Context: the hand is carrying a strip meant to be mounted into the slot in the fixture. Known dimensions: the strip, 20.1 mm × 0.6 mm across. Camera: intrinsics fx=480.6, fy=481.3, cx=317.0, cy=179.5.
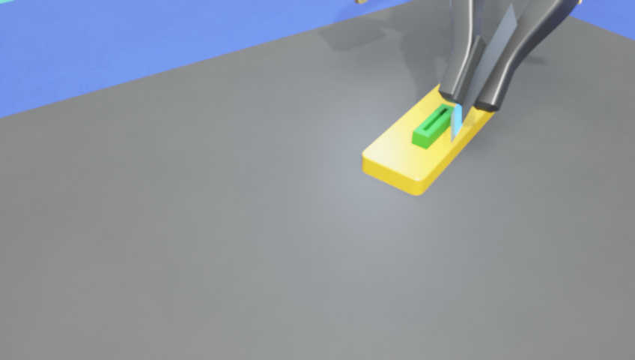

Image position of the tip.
[451, 128]
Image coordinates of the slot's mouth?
[435, 118]
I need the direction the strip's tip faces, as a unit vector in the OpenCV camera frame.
[-0.23, 0.69, 0.69]
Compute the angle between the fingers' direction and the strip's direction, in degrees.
38.8°
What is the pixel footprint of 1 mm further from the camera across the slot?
1.3
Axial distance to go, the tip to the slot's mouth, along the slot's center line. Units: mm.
0 mm
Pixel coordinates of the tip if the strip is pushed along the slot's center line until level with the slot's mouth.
[451, 129]
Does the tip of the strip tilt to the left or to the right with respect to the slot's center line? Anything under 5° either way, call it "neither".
left
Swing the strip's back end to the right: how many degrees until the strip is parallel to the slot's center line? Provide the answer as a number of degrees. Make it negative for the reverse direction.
-15.0
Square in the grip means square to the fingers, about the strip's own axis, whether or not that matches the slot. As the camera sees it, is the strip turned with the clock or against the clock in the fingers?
against
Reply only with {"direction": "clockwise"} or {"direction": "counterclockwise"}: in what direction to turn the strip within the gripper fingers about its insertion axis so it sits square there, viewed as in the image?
{"direction": "clockwise"}
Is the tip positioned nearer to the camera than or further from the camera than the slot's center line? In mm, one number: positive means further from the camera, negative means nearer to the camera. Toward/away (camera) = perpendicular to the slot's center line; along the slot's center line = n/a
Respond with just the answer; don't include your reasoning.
-6
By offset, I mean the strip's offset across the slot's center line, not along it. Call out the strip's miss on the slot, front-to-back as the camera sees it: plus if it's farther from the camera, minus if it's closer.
-6 mm
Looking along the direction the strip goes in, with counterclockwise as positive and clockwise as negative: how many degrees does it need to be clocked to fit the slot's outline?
-26.2°
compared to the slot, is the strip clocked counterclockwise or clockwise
counterclockwise
